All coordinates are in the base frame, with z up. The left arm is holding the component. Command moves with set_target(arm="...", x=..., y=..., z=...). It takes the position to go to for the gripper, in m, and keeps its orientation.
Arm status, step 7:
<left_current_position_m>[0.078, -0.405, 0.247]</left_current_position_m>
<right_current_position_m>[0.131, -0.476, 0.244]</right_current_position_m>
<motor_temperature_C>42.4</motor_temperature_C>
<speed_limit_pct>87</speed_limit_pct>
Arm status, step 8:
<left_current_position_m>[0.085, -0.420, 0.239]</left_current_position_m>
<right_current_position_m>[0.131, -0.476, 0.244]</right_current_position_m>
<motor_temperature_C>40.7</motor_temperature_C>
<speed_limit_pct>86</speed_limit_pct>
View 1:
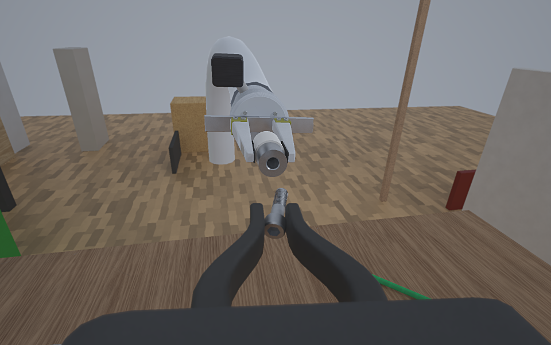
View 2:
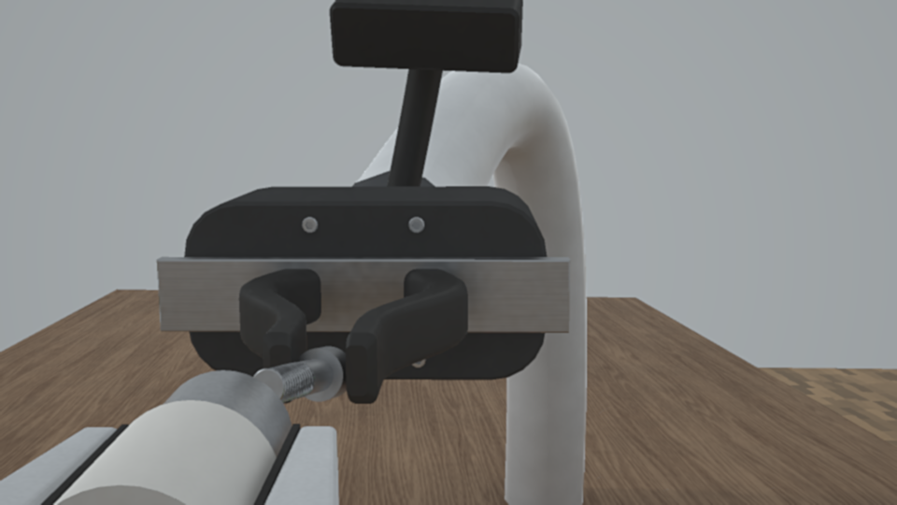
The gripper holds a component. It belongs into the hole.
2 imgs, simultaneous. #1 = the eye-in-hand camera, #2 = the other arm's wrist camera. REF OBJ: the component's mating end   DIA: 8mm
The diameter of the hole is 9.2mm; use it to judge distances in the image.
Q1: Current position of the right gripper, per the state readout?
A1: [0.131, -0.476, 0.244]
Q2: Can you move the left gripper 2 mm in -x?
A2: set_target(arm="left", x=0.083, y=-0.420, z=0.239)
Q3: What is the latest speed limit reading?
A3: 86%
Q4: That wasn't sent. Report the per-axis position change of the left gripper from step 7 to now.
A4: [0.007, -0.015, -0.008]
